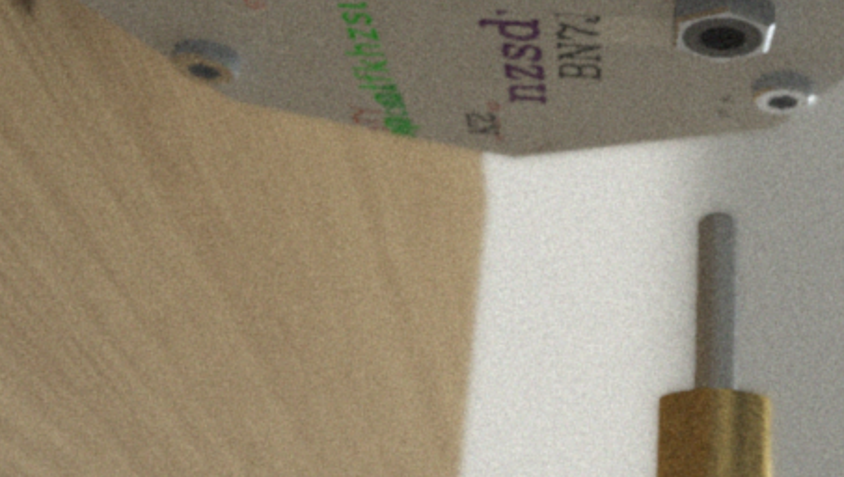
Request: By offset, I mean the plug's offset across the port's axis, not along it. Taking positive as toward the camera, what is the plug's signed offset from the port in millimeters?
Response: -2.3 mm
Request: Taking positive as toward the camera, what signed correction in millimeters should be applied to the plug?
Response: +2.3 mm
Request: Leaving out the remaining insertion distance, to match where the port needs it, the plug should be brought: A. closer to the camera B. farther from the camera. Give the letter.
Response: A
